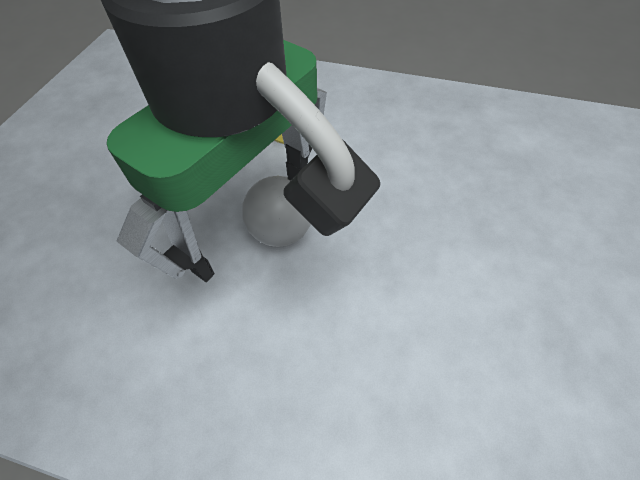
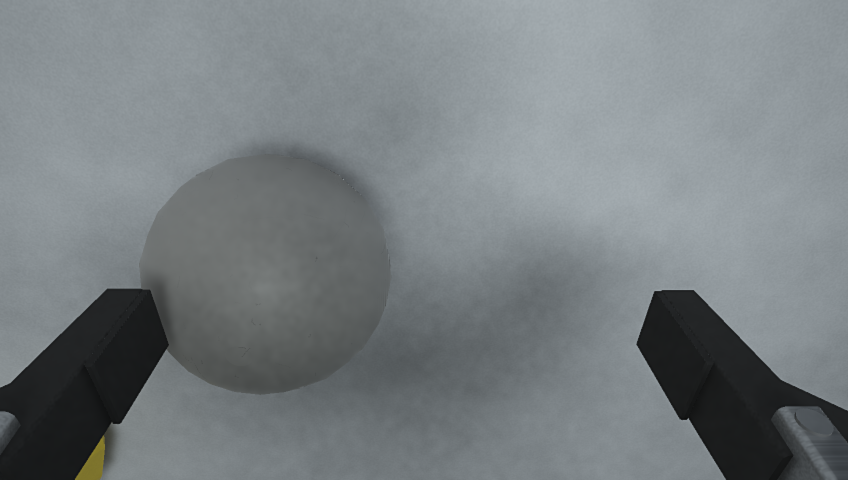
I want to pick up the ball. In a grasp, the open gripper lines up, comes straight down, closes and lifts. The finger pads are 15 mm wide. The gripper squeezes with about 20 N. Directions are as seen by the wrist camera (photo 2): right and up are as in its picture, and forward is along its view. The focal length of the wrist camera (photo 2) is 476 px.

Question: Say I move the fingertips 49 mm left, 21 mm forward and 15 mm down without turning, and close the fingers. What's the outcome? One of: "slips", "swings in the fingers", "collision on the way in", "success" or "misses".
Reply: slips

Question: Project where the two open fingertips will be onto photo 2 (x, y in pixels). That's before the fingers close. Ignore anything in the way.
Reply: [16, 361] and [422, 360]

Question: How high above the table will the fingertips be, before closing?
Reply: 53 mm

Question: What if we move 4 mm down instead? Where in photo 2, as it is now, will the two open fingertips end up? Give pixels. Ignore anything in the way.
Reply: [160, 334] and [644, 334]

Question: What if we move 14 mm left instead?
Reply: [95, 317] and [581, 317]

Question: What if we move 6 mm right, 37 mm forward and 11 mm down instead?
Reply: [253, 336] and [608, 335]

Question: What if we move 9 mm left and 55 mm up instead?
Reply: [116, 56] and [601, 65]
